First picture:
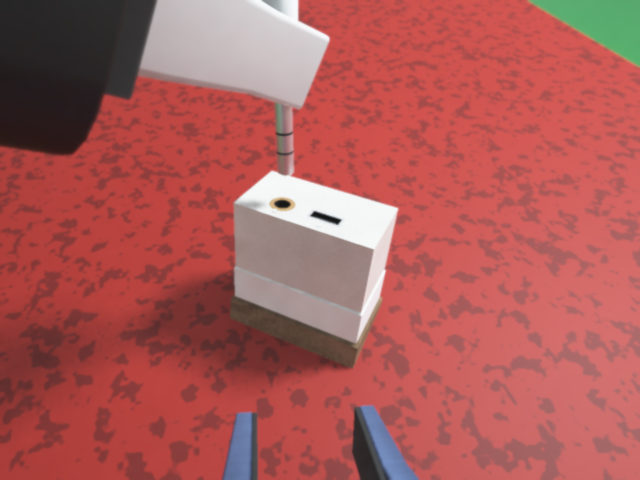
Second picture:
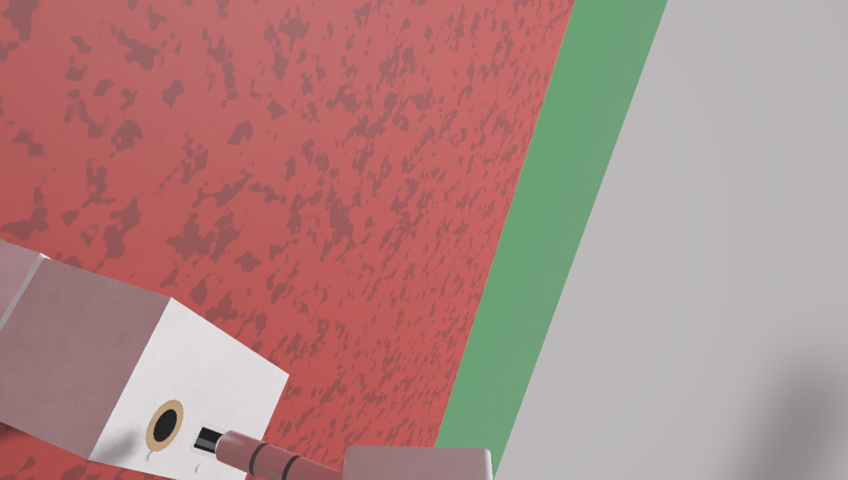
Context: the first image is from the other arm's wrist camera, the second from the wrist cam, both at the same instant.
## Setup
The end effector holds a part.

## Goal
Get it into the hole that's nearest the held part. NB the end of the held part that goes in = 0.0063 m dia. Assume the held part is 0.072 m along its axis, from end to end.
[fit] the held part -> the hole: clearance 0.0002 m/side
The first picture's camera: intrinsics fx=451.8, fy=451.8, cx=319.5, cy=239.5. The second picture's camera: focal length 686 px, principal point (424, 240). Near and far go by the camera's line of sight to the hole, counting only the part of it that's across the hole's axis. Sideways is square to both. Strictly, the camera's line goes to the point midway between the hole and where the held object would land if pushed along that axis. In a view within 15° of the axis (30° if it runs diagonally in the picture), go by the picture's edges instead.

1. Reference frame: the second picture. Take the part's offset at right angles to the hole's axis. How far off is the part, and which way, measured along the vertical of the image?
0.7 mm toward the top
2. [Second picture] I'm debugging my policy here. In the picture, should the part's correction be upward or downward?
Downward
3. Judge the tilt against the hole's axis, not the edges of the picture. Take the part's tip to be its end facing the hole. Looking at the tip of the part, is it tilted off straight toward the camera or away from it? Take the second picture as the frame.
Away
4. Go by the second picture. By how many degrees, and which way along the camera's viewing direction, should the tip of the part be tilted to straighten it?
5° toward the camera
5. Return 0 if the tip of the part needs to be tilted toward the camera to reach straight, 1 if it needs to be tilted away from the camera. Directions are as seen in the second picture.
0
